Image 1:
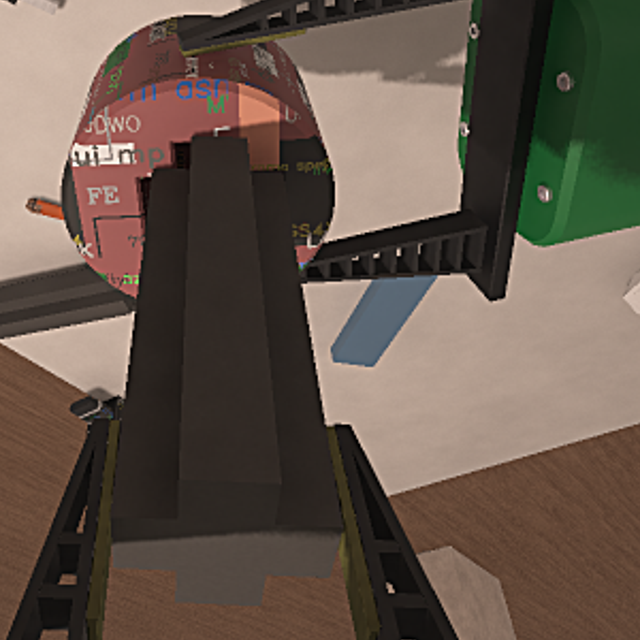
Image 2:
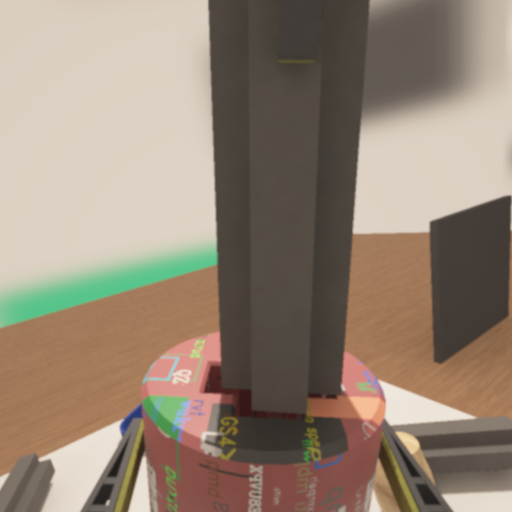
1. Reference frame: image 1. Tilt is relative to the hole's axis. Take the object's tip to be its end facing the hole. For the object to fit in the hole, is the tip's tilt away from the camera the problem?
No
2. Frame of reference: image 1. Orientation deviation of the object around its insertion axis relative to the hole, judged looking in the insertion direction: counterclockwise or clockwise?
clockwise
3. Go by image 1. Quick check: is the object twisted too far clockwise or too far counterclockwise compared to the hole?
clockwise
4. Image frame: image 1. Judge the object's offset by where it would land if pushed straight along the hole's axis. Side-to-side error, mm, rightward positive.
1.4 mm
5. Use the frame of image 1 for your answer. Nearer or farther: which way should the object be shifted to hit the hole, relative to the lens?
Farther
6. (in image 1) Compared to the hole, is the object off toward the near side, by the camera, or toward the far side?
Toward the near side, 4.0 mm.
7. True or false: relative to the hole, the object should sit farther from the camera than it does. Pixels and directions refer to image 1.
True
